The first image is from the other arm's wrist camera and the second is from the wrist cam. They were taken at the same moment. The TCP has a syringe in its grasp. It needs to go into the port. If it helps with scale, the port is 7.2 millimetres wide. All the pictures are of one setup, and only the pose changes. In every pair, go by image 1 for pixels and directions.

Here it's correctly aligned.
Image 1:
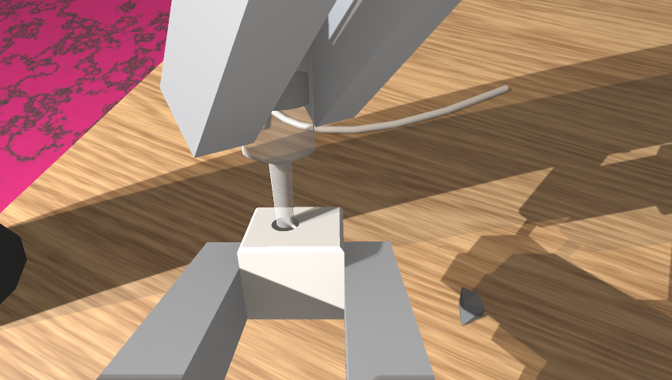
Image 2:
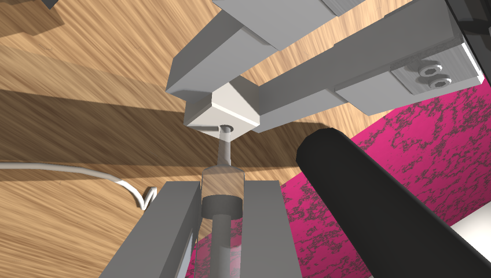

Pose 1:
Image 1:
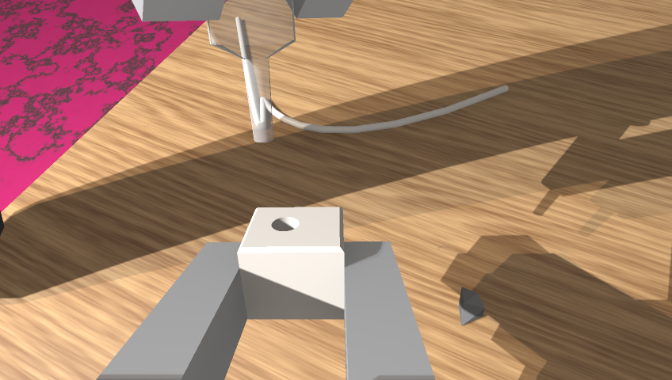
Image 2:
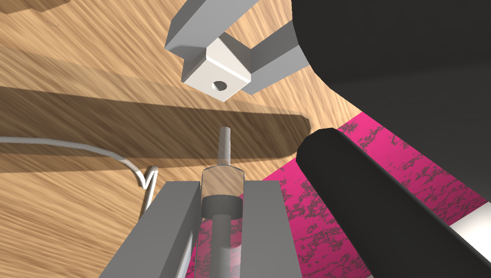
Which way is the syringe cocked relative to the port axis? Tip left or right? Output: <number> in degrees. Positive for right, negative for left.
0
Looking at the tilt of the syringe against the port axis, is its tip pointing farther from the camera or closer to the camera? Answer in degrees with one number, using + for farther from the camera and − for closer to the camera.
0
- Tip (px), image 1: (263, 139)
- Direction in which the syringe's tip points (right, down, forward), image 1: [0.02, 0.90, 0.44]

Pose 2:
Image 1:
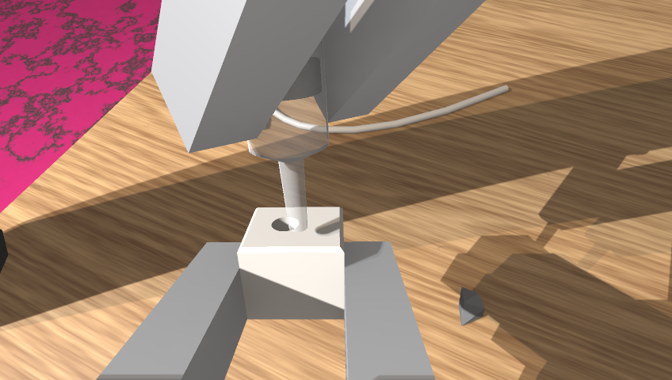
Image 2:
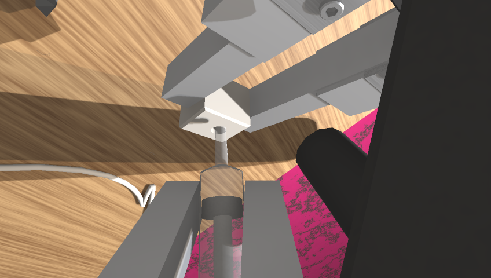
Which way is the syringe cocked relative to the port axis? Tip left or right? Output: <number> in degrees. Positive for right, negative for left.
2
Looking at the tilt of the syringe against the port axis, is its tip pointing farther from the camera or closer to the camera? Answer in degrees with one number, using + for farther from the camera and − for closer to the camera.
0
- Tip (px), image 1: (298, 227)
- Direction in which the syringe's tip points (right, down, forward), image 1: [0.06, 0.90, 0.44]
